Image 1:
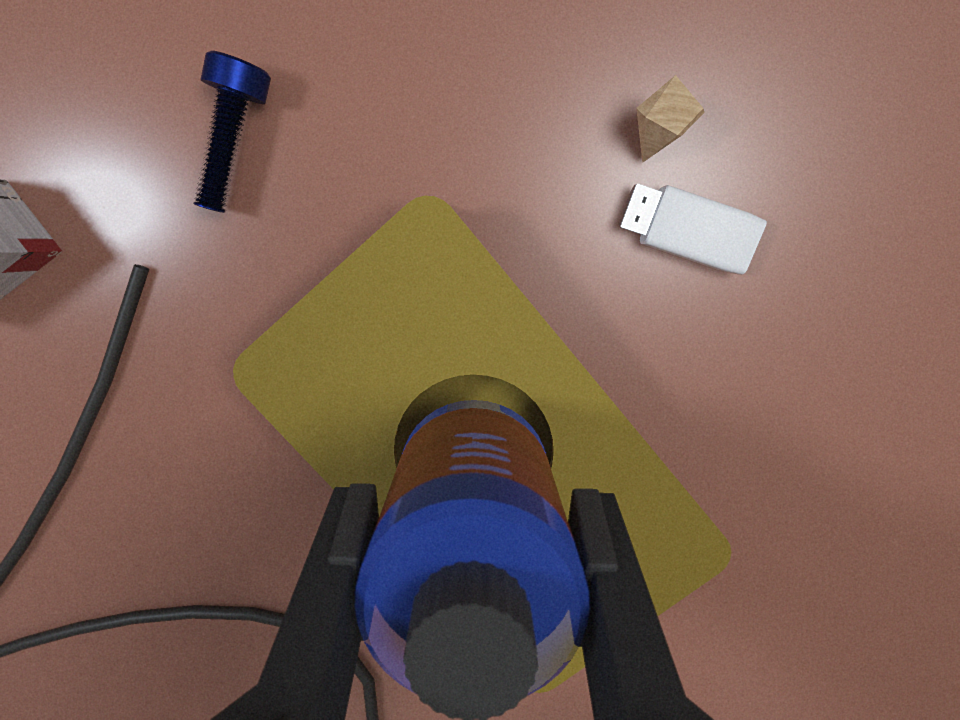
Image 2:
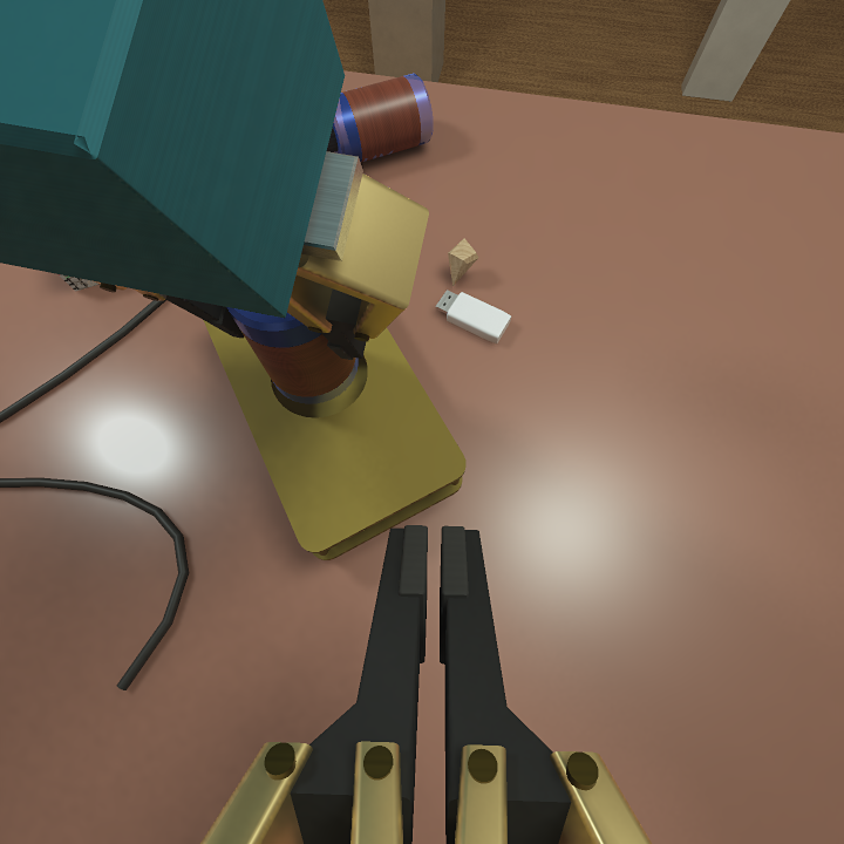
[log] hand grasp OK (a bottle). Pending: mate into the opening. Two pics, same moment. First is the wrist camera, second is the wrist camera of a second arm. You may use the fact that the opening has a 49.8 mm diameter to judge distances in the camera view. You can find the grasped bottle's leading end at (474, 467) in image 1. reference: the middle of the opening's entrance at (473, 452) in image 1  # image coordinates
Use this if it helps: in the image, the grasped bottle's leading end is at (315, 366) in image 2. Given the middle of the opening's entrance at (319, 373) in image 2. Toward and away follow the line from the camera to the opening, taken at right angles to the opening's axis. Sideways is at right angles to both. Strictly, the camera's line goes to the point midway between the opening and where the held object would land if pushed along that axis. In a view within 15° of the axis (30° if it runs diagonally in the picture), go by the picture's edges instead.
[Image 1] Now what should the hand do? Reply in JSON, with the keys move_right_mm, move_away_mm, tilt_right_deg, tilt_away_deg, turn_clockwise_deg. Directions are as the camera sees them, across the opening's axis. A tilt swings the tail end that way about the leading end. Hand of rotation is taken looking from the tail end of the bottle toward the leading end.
{"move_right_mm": -0.3, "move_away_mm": -1.2, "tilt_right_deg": 0, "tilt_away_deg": 0, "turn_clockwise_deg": 0}
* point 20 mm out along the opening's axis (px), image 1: (472, 478)
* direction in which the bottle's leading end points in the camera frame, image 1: [0.02, -0.20, 0.98]
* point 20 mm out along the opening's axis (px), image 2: (311, 353)
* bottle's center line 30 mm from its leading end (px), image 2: (301, 333)
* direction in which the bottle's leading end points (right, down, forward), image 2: [0.00, 0.40, 0.92]
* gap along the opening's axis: 9.5 mm
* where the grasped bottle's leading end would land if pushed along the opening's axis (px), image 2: (319, 375)
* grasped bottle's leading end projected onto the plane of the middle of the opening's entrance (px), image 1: (474, 456)
